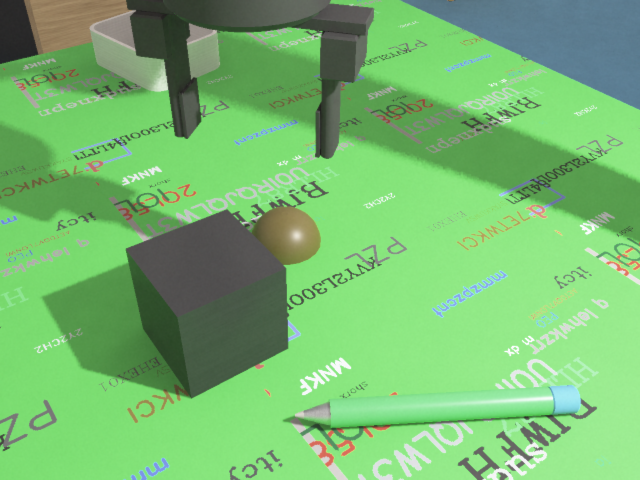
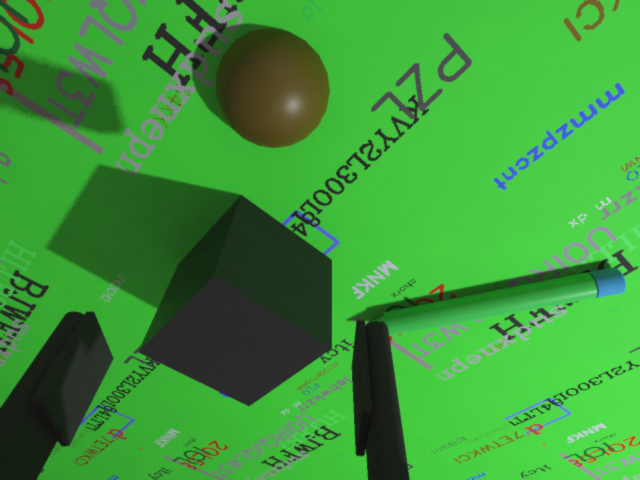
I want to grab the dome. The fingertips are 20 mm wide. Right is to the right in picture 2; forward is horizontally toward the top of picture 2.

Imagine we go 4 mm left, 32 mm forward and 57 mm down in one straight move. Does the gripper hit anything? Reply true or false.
false
